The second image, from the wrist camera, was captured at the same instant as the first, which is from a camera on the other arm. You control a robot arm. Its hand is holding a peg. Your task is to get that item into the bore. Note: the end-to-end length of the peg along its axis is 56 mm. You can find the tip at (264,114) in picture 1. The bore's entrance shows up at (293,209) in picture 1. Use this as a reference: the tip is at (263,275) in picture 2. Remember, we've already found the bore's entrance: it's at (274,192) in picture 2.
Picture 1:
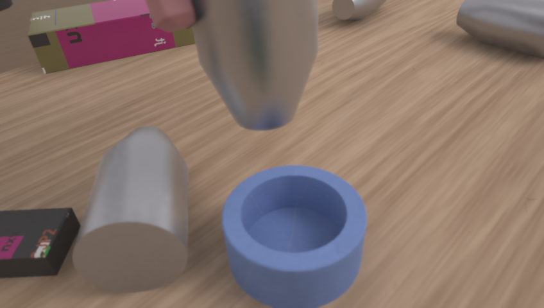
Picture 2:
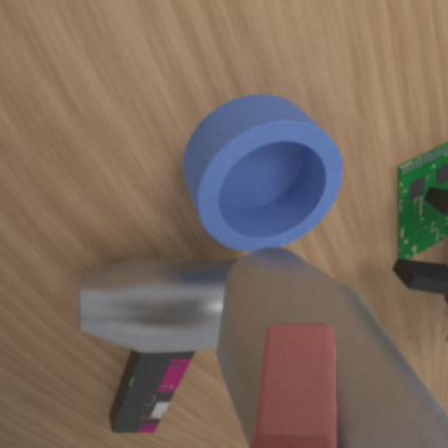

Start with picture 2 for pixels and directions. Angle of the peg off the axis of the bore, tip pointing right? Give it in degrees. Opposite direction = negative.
3
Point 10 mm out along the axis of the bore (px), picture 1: (293,184)
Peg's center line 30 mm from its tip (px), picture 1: (253,3)
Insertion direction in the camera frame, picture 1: [0.04, 0.79, 0.61]
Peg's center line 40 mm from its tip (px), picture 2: (344,432)
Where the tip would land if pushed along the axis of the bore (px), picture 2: (227,206)
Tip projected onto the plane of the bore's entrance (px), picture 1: (269,185)
